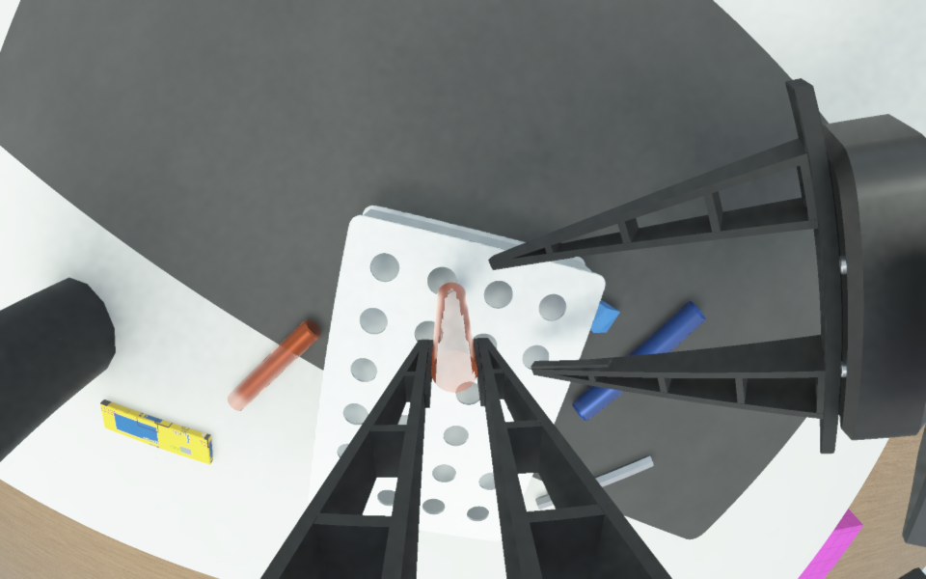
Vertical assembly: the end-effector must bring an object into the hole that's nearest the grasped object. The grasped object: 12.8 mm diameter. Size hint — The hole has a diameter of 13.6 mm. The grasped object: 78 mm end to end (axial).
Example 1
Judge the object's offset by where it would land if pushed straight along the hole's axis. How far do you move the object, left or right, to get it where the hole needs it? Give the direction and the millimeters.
4.3 mm left
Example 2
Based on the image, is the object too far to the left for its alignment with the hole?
No
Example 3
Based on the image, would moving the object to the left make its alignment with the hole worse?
No
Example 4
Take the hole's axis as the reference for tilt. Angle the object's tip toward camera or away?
toward
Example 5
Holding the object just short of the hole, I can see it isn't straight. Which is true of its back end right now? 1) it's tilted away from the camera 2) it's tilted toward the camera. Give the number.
2
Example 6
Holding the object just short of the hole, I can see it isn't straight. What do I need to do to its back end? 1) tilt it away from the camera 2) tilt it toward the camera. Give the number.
1
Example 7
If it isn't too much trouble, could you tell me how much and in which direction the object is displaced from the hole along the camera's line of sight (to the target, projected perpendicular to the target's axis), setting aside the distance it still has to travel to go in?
3.2 mm away from the camera
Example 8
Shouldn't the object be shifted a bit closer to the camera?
Yes
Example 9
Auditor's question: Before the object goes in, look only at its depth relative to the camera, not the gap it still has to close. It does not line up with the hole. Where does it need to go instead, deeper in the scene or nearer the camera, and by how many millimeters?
Nearer the camera, 3.2 mm
